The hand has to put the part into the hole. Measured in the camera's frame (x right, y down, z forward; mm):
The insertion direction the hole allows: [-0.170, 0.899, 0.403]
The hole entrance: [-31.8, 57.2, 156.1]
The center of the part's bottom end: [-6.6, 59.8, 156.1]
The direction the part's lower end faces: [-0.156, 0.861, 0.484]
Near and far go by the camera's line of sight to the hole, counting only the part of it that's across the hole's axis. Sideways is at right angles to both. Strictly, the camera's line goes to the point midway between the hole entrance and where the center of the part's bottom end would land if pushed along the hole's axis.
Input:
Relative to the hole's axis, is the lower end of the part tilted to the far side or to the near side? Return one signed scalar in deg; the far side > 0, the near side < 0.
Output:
5.1
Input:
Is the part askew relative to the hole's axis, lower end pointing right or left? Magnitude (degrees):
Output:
right, 0.8 degrees
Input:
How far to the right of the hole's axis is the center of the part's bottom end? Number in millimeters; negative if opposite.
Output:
25
